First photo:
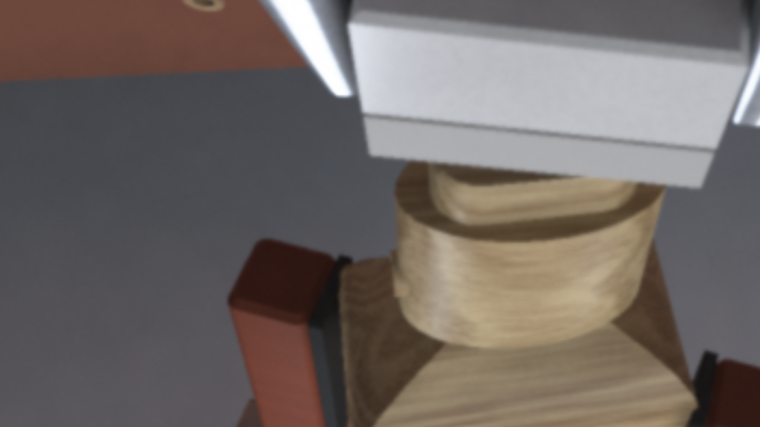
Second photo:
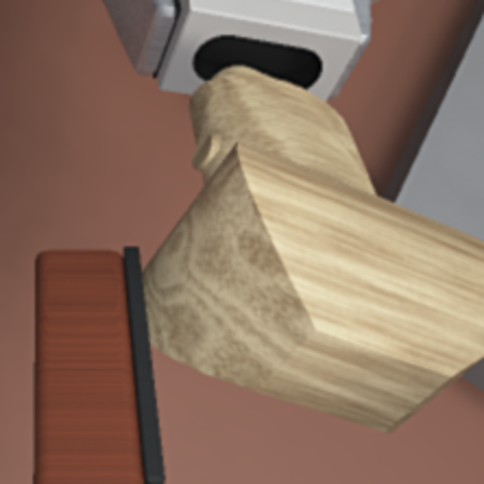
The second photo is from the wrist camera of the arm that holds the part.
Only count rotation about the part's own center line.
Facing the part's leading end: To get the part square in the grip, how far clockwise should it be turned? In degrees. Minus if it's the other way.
+25

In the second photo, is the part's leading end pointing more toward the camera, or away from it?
Away

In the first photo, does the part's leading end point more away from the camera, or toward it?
Toward
